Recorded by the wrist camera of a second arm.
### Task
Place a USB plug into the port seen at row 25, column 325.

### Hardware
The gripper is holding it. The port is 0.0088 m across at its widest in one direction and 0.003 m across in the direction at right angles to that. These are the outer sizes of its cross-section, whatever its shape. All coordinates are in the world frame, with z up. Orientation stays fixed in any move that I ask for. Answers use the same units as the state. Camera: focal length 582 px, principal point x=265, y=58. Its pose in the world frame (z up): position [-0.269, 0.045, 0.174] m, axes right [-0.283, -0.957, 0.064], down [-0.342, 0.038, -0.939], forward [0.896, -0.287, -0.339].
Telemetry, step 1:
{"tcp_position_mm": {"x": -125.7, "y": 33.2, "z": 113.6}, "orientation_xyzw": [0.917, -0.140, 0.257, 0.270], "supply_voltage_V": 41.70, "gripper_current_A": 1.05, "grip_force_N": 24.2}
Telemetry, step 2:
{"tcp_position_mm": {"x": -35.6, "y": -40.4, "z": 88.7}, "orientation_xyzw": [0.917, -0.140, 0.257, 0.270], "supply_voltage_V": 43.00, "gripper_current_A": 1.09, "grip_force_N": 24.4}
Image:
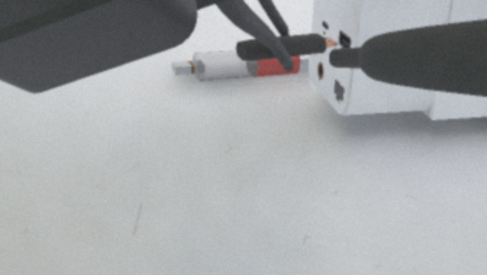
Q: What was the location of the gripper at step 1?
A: {"x": -125.7, "y": 33.2, "z": 113.6}
